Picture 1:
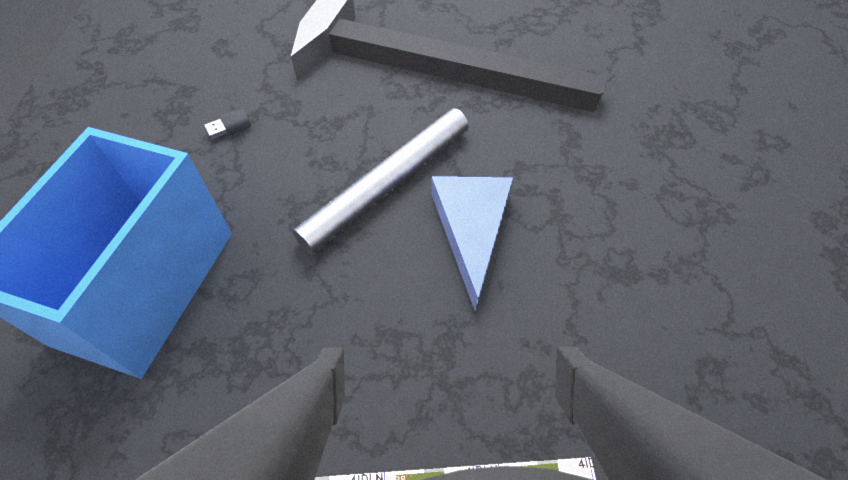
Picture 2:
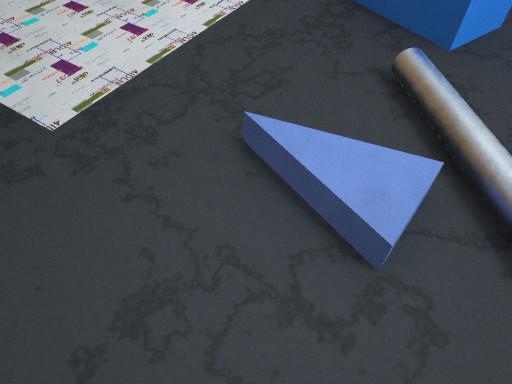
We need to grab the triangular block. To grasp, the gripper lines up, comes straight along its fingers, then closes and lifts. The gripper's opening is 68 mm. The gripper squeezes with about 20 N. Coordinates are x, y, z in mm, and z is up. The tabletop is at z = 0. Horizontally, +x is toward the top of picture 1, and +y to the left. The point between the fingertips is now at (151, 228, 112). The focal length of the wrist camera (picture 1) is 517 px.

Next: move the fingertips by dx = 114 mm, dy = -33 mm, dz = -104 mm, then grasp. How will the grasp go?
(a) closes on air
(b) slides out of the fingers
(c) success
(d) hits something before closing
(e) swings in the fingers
c

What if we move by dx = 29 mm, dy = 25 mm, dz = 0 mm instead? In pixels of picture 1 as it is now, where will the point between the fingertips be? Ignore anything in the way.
(378, 292)

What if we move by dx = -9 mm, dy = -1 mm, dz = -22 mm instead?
(449, 419)

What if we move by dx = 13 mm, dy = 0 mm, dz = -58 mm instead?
(442, 386)

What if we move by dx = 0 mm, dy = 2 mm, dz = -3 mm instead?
(444, 376)

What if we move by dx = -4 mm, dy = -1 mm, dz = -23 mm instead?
(449, 404)

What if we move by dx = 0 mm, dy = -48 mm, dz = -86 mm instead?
(544, 433)

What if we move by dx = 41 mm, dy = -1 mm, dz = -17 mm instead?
(447, 284)
